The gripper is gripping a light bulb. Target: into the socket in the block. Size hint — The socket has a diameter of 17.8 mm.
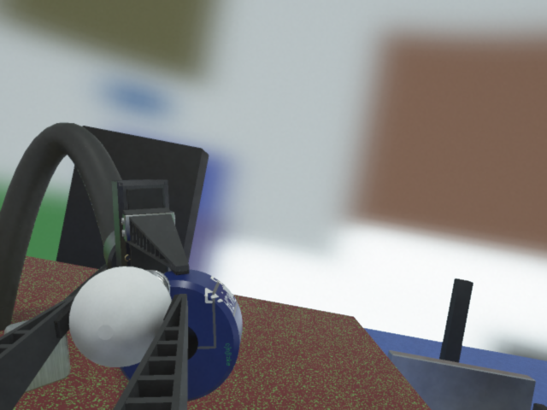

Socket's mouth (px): [178, 343]
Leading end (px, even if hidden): [151, 288]
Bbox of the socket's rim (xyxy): [158, 323, 198, 362]
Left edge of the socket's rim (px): [158, 343]
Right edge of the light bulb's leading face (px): [169, 288]
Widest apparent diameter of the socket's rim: 40 px
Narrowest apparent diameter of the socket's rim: 38 px
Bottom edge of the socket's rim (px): [178, 362]
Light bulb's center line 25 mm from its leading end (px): [133, 305]
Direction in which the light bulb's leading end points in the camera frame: [-0.05, -0.04, 1.00]
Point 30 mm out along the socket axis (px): [160, 377]
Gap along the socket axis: 3 mm
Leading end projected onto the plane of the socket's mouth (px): [153, 286]
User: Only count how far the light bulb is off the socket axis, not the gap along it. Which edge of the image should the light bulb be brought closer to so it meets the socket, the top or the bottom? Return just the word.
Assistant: bottom
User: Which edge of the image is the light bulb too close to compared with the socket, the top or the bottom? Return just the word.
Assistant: top
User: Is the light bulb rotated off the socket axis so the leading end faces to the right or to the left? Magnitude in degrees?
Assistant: Left, 2°
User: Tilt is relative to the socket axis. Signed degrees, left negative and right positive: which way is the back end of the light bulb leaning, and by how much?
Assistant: +2°
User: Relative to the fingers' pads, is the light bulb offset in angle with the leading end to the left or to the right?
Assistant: Left
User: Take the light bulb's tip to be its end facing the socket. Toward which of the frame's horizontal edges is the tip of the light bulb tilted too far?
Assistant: Toward the bottom edge
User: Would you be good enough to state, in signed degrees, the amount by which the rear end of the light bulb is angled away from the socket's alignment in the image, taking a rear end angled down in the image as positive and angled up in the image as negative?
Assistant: -2°
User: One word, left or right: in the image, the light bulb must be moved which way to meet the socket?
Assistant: right
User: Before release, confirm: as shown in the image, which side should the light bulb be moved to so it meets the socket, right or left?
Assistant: Right
